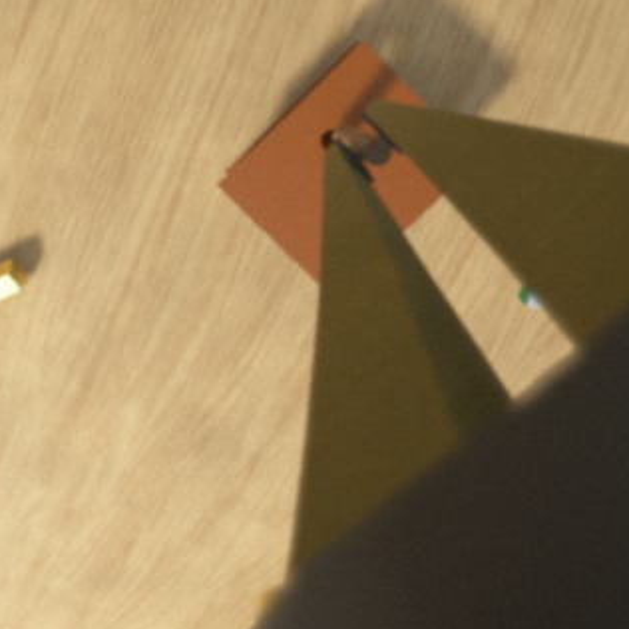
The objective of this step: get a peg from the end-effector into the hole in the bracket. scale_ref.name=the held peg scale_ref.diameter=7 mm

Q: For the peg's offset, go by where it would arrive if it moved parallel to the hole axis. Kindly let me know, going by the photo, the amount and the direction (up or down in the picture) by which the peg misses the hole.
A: Up, 2 mm
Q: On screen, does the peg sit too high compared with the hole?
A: Yes
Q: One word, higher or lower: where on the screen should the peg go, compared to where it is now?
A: lower
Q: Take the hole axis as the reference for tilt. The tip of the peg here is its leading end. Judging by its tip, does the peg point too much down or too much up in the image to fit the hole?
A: down
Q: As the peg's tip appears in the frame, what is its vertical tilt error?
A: Tip tilted down
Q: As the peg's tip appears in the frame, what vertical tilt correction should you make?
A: Tip tilted up
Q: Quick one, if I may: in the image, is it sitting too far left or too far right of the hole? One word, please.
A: right
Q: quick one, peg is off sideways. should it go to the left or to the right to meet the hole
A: to the left
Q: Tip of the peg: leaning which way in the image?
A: Left
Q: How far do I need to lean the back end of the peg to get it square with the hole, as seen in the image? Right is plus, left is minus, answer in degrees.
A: -4.4°
